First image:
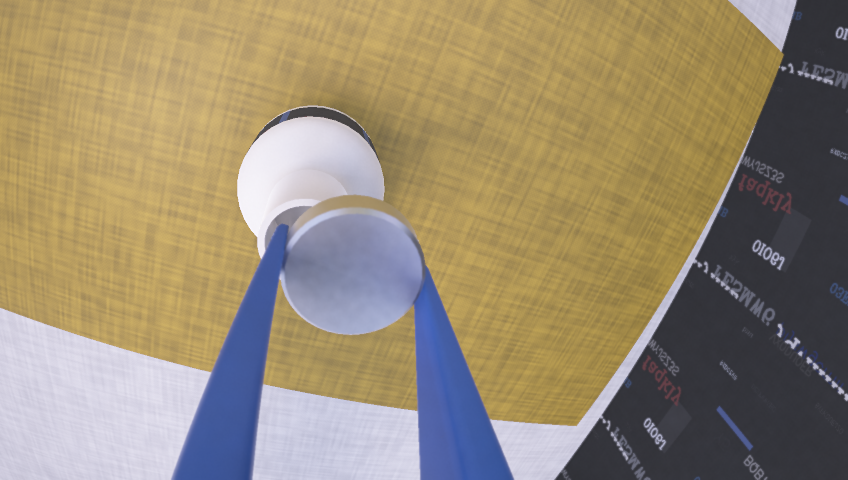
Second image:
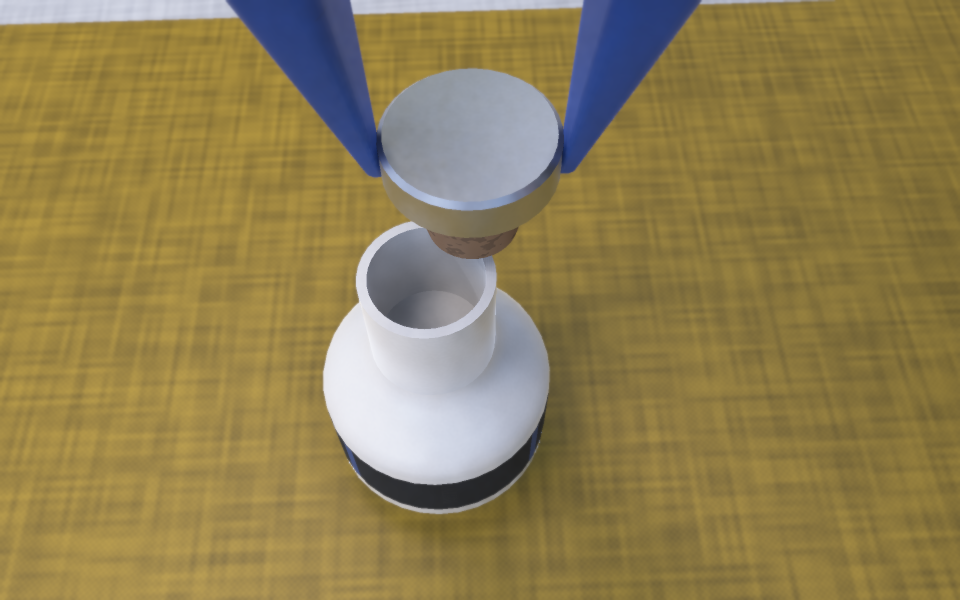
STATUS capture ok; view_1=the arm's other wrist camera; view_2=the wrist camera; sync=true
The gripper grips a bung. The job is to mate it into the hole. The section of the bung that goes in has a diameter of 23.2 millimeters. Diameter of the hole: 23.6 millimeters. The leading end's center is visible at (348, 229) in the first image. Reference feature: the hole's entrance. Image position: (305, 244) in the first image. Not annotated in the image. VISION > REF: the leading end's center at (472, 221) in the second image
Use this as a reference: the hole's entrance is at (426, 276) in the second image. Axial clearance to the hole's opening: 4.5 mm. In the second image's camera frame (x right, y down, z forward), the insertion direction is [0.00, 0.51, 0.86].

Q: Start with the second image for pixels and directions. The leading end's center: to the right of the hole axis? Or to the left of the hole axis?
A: right
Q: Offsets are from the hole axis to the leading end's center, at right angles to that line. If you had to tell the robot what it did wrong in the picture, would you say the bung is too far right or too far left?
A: I'd say it's too far right.
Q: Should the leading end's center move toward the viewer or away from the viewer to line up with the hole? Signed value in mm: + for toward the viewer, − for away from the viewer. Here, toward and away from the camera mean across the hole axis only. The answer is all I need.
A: 9.4
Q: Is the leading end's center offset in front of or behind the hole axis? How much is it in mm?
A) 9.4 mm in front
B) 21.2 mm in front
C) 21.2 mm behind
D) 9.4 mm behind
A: D
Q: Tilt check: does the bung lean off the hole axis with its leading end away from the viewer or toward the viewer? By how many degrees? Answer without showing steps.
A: 1 degree toward
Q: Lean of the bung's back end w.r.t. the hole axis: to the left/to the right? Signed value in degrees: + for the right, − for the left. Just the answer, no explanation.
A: 0
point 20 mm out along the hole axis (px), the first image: (303, 281)
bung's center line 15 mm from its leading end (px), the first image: (351, 255)
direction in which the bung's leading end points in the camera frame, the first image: [-0.18, -0.44, 0.88]
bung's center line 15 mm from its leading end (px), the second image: (471, 171)
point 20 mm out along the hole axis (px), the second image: (419, 215)
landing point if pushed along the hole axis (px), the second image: (472, 234)
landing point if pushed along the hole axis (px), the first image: (348, 223)
